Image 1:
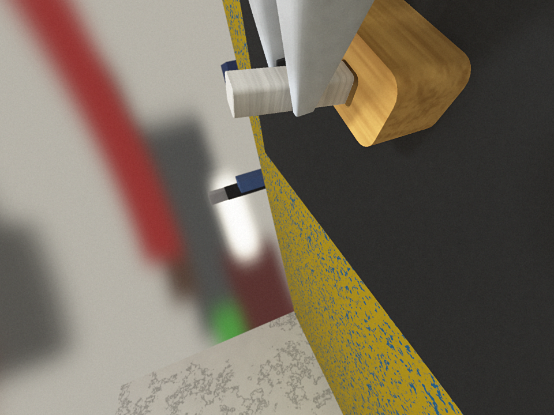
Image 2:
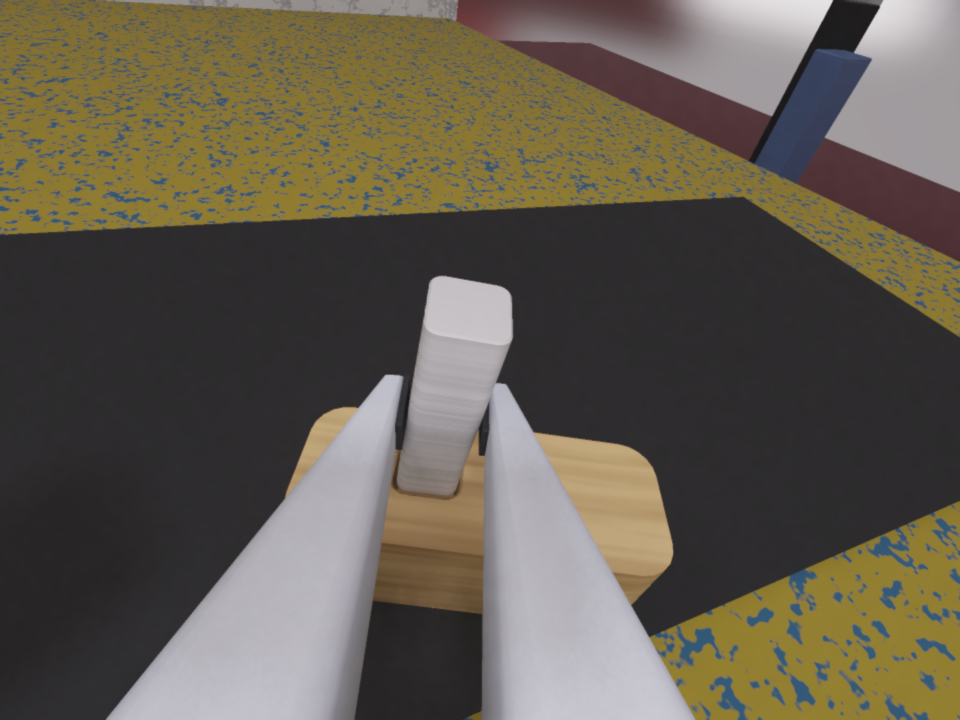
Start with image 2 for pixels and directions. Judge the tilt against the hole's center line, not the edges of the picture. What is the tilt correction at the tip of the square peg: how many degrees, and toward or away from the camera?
5° toward the camera
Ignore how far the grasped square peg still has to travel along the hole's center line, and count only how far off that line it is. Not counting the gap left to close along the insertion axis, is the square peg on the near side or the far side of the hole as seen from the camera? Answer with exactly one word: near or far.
near
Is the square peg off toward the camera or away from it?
toward
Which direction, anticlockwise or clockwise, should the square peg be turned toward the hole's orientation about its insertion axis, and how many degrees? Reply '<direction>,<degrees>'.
clockwise,3
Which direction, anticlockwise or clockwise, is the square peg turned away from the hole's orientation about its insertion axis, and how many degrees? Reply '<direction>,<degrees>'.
anticlockwise,3
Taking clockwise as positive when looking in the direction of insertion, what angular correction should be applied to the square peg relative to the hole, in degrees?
3°
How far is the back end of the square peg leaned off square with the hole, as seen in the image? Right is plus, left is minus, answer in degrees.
4°
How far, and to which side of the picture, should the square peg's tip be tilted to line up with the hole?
4° to the right
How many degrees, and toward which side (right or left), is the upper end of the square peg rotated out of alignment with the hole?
4° to the right
